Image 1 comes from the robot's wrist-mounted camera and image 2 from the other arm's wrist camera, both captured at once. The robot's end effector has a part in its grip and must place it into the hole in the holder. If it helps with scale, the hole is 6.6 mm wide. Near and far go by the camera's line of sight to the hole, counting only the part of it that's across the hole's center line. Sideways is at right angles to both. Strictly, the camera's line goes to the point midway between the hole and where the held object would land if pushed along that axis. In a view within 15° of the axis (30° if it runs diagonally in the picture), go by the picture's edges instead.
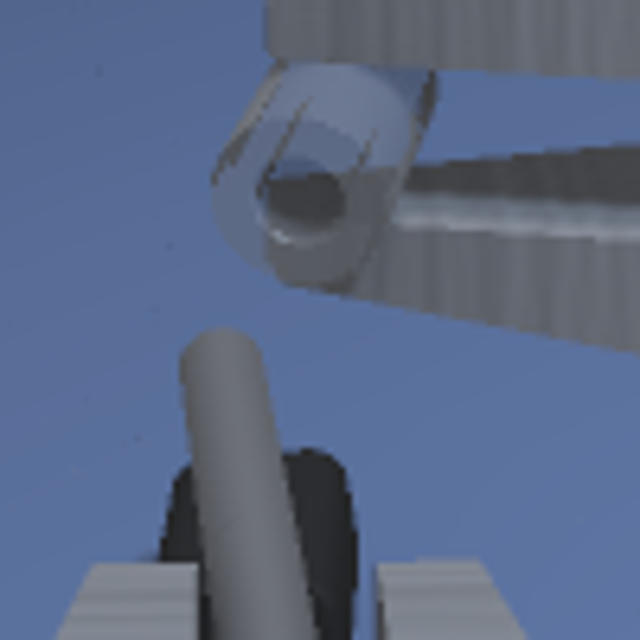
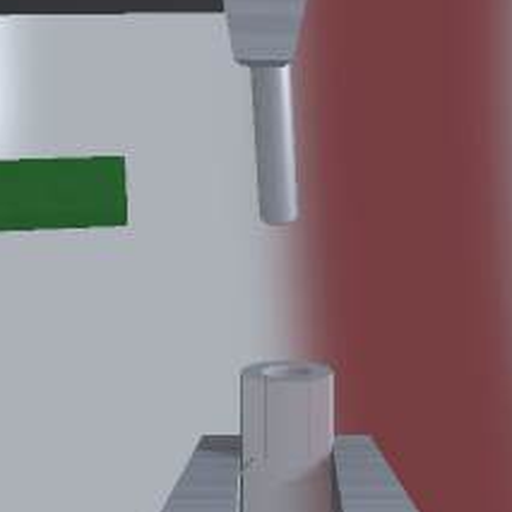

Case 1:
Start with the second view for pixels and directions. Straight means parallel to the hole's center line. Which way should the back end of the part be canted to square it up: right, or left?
It should be canted right.

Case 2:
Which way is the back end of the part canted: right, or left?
It's canted left.

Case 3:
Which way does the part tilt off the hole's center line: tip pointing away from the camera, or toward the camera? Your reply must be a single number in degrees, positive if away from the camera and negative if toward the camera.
19

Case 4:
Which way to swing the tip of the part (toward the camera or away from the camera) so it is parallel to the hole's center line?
toward
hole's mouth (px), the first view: [298, 201]
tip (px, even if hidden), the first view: [220, 359]
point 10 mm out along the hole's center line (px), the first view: [268, 262]
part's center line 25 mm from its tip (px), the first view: [259, 595]
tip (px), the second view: [278, 219]
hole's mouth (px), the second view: [286, 371]
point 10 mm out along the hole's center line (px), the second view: [286, 303]
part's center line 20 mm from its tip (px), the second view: [271, 89]
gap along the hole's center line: 22 mm
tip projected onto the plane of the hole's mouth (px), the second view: [278, 370]
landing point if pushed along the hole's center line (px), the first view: [291, 214]

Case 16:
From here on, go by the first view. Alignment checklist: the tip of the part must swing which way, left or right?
right

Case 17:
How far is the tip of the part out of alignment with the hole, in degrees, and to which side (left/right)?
19 degrees, left
